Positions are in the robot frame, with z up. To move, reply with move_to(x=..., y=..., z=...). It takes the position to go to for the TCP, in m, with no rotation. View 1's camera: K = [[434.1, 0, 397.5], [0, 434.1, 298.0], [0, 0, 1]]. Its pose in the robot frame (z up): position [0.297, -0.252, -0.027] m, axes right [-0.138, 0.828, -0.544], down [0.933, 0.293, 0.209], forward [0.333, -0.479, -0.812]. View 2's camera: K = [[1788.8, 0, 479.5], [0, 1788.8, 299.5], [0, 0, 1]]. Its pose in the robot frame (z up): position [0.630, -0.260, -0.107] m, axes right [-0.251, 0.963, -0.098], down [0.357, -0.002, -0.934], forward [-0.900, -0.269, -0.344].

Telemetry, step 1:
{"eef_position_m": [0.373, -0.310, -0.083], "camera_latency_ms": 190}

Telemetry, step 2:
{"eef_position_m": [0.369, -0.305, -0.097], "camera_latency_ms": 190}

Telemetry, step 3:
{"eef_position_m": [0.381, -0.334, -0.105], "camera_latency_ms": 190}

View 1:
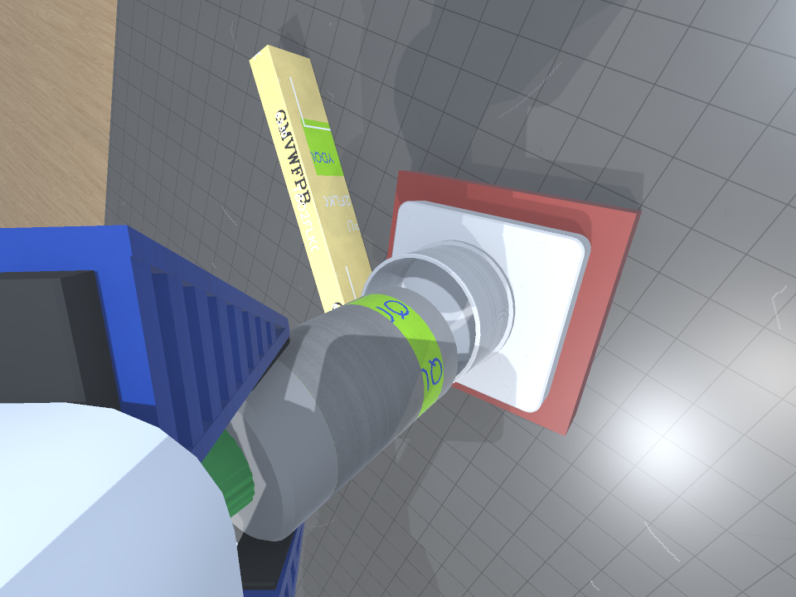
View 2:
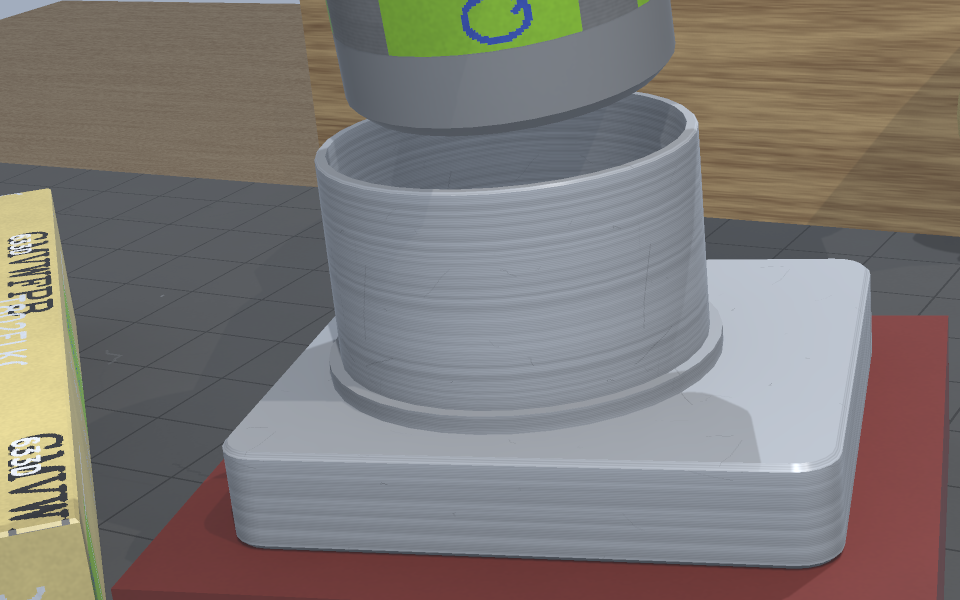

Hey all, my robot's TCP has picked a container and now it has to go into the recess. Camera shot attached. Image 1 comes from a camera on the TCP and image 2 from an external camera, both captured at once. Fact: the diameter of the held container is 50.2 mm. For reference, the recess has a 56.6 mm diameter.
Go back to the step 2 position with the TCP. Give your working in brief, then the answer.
Now at [0.381, -0.334, -0.105]
Move by [-0.012, 0.029, 0.008]
x: 0.381 - 0.012 = 0.369
y: -0.334 + 0.029 = -0.305
z: -0.105 + 0.008 = -0.097
So: move_to(x=0.369, y=-0.305, z=-0.097)
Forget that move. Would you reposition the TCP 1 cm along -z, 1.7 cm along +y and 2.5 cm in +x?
move_to(x=0.406, y=-0.317, z=-0.115)
